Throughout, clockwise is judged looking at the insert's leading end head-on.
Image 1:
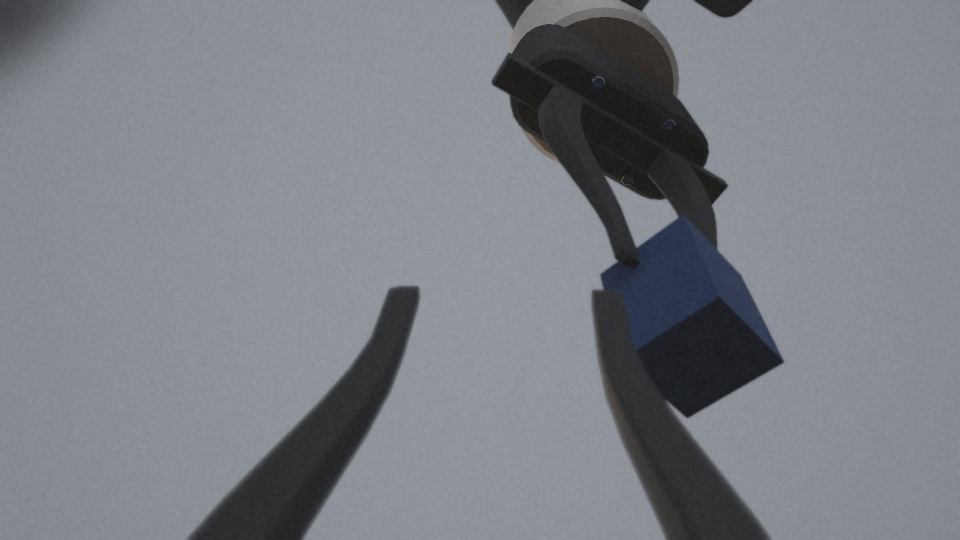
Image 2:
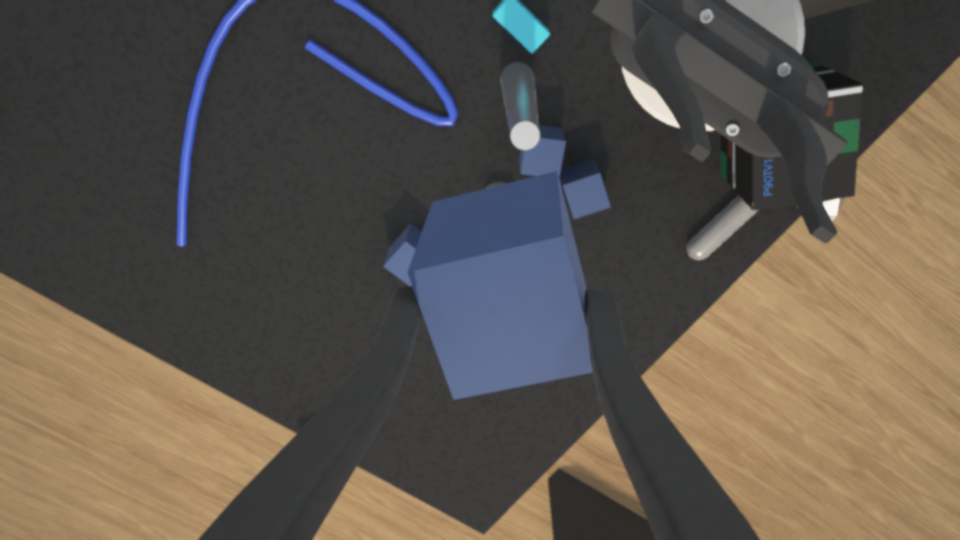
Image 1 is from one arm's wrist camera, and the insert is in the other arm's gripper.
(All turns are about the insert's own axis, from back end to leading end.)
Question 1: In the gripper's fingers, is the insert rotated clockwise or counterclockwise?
clockwise
